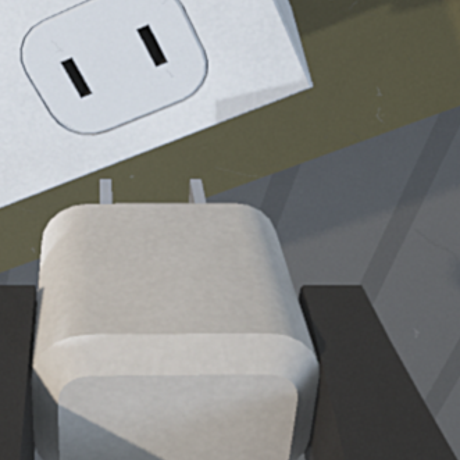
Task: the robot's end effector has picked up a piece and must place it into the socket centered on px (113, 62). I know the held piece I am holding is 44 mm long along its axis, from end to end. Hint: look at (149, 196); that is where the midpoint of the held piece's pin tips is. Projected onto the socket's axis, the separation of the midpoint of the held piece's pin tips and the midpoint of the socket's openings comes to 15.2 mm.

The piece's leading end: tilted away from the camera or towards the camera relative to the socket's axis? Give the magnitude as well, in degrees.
Away, 3 deg
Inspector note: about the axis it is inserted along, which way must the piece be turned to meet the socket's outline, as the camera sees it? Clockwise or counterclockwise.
counterclockwise
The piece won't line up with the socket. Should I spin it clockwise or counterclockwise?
Spin it 27° counterclockwise.
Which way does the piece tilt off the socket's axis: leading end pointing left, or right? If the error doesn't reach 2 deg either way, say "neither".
Left
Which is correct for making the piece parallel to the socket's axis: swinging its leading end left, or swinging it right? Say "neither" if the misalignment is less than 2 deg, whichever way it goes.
Right
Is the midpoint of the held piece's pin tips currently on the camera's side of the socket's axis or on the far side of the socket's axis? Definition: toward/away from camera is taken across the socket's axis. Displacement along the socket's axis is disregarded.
Far side
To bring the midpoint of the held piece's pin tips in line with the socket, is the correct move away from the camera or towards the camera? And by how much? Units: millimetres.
Towards, 13.3 mm
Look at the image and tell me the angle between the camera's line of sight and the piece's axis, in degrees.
32 deg
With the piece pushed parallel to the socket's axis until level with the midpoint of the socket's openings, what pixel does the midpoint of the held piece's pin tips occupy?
(152, 141)
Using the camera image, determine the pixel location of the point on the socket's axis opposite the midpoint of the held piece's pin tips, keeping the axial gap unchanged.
(107, 111)
